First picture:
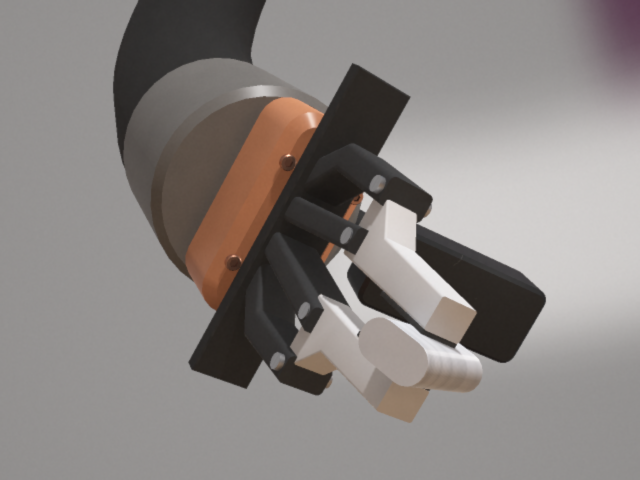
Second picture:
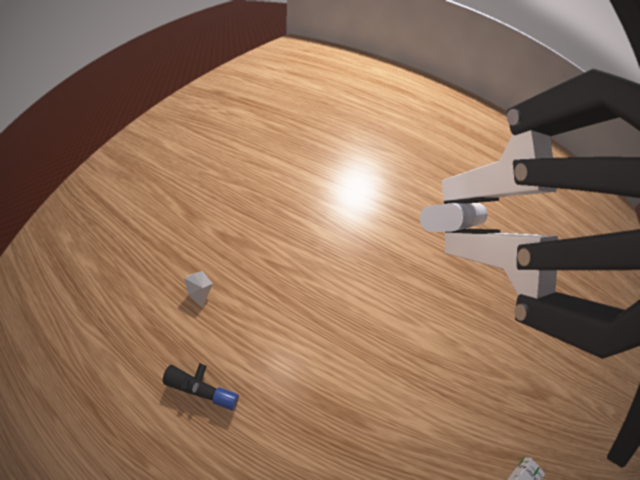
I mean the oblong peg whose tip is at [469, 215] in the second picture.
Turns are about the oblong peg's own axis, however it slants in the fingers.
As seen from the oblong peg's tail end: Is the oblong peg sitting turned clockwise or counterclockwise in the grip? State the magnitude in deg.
counterclockwise, 2°
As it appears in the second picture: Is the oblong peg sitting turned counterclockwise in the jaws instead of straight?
yes
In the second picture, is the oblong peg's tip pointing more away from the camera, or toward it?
away
